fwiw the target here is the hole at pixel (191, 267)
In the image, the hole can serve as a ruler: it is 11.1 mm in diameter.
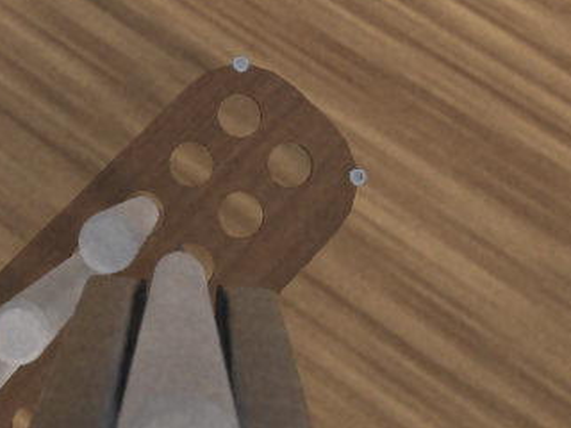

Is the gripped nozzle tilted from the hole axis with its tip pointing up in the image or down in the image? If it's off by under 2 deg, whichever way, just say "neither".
neither
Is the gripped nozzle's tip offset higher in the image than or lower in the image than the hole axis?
Higher
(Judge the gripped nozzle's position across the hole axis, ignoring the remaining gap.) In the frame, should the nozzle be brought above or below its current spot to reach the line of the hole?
Below
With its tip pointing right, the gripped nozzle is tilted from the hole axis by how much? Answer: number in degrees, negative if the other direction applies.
-1
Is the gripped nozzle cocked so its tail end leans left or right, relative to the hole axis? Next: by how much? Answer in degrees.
1 deg right
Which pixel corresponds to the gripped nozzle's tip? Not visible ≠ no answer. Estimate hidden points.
(179, 245)
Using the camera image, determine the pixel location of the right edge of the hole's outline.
(214, 267)
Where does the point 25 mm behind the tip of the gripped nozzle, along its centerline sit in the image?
(179, 261)
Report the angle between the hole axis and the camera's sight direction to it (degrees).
8
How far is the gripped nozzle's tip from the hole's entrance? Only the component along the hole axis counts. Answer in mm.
Unclear when looking along the axis: about 0 to 11 mm. A look from the side would settle it.
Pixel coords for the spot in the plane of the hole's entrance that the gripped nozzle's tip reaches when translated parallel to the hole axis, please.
(179, 242)
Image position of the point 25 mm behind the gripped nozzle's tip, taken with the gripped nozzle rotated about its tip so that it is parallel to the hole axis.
(178, 259)
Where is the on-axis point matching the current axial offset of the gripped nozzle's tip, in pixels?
(191, 271)
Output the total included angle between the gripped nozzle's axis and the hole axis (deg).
1
